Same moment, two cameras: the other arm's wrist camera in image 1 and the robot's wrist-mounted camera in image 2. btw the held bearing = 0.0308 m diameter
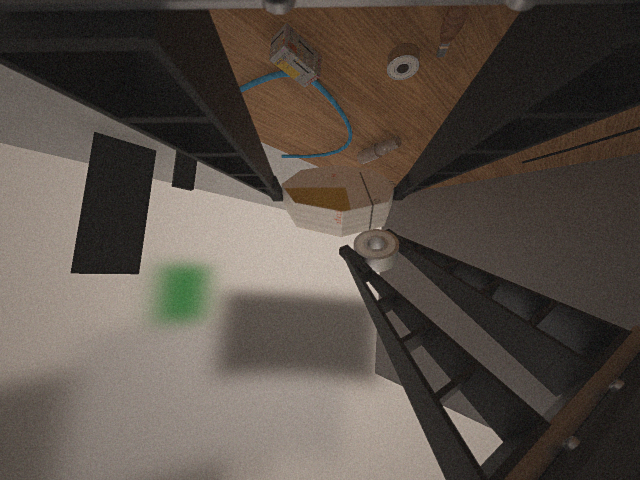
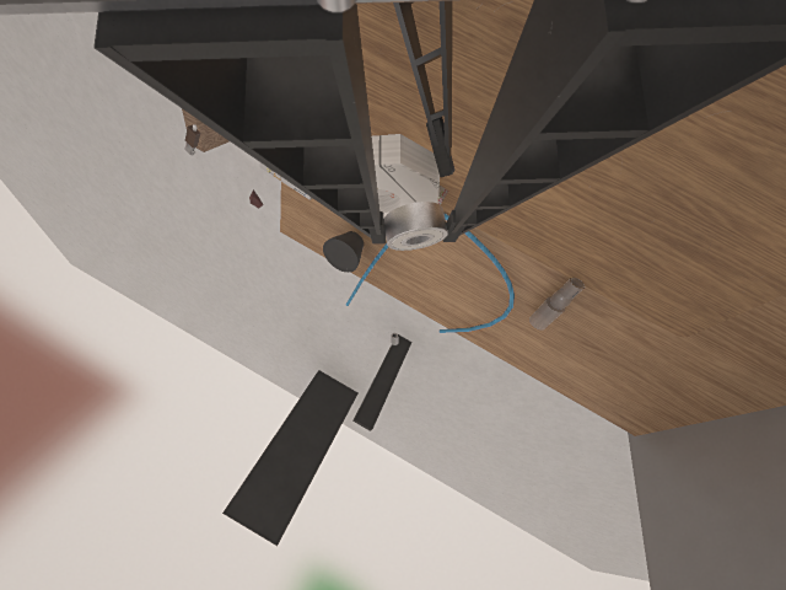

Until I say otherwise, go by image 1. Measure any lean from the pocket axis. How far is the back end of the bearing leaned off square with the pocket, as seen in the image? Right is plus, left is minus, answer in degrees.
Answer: 7°

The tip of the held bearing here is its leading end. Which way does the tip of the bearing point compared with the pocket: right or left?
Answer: Left

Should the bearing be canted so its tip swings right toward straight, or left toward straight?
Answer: Right

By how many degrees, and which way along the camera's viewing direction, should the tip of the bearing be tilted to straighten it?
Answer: 6° away from the camera

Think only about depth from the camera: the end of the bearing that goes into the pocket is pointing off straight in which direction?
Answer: Toward the camera

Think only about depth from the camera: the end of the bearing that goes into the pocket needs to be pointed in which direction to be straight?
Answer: Away from the camera

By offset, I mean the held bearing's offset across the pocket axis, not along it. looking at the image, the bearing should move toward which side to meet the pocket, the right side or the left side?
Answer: the left side

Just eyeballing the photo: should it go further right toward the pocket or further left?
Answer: It should go further left.

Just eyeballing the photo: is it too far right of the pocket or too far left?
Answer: It's too far right.

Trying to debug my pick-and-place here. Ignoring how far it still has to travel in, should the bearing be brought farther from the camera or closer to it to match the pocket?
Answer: Farther

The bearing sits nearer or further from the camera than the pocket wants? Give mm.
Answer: Nearer, 8.8 mm.

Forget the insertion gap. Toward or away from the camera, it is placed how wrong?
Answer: Too much toward the camera
